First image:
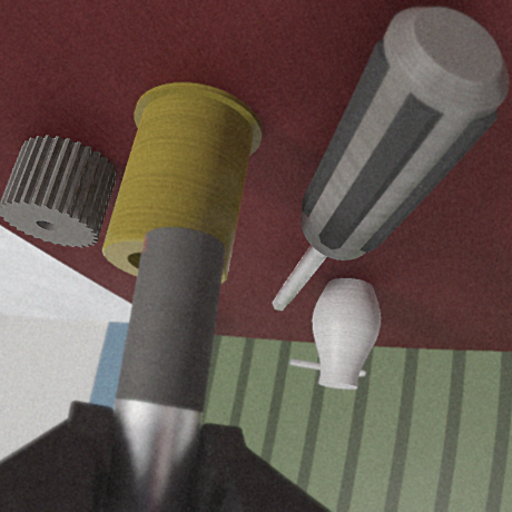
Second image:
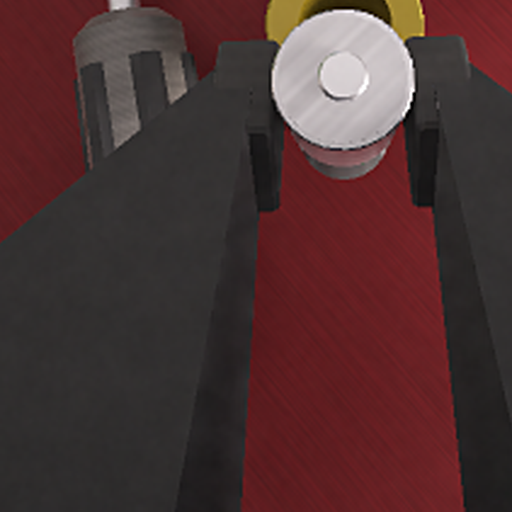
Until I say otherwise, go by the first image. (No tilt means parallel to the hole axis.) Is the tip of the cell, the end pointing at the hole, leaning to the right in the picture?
No

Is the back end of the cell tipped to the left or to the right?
right

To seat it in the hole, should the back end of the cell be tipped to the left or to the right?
left

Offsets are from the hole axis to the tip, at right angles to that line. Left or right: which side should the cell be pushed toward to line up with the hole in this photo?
left

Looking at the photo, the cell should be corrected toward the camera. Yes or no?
No
